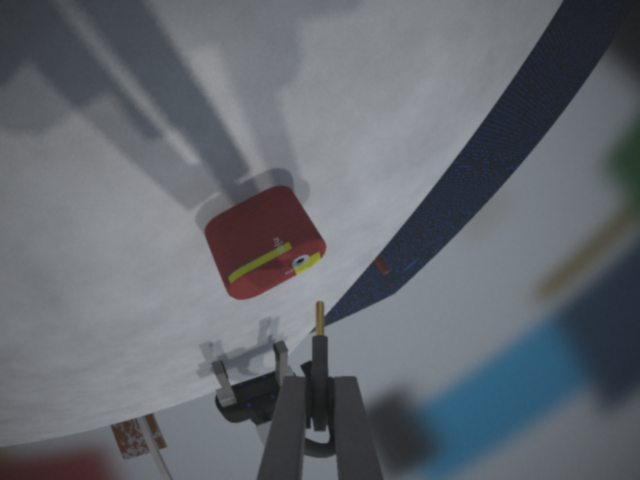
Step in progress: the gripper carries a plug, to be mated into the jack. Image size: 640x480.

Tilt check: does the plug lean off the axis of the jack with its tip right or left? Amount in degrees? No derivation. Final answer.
right, 26.5°

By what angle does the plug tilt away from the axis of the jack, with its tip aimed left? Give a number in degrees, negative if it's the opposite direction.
-26.5

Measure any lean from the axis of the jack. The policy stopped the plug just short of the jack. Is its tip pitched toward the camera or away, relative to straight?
Its tip is pitched away from the camera.

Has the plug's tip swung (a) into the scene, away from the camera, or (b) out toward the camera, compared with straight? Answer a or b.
a

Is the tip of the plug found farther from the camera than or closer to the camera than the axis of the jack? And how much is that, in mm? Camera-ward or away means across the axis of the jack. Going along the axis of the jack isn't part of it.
farther, 10 mm
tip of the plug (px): [320, 301]
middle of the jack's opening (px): [300, 260]
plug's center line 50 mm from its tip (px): [320, 408]
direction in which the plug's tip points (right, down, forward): [0.00, -0.79, 0.62]
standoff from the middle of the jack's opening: 19 mm
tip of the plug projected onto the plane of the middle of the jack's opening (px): [301, 269]
